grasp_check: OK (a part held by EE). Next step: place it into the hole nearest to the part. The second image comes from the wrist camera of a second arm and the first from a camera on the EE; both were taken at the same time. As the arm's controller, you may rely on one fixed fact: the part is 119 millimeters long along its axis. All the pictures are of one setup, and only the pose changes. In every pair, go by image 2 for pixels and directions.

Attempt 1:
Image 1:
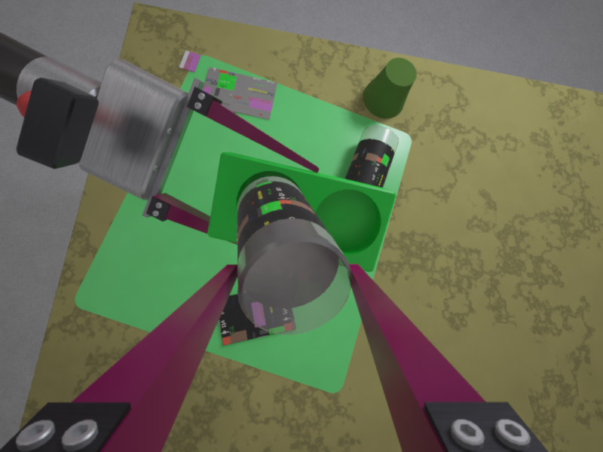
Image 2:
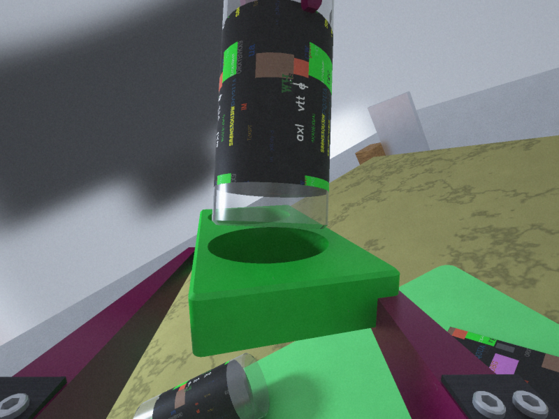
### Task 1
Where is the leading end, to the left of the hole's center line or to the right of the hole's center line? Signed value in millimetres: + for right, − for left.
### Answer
1

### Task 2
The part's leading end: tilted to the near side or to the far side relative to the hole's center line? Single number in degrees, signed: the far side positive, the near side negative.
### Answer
-14
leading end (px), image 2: (270, 227)
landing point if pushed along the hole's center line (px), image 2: (270, 240)
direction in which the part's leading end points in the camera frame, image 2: [-0.04, 1.00, -0.06]

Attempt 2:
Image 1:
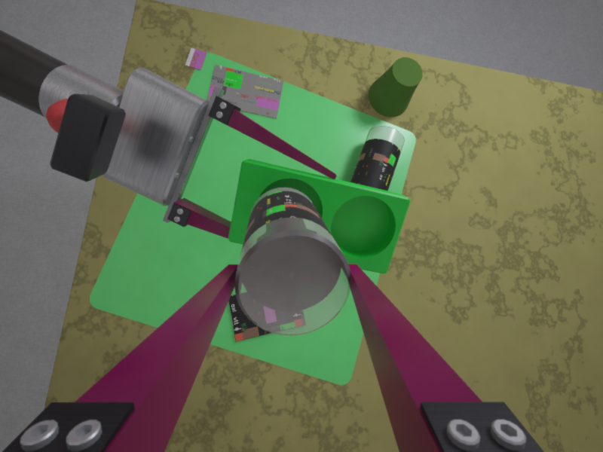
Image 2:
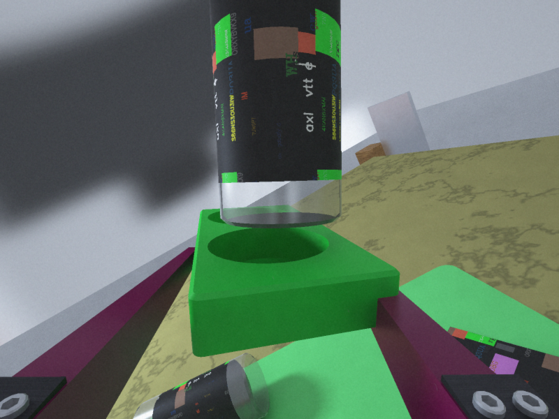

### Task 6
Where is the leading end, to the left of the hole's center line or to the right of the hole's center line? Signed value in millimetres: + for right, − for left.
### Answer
6

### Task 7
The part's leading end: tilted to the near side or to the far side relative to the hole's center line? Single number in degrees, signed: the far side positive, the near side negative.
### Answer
-5
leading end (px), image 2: (281, 218)
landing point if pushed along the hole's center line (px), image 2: (281, 242)
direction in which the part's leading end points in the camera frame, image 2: [0.03, 0.99, 0.10]
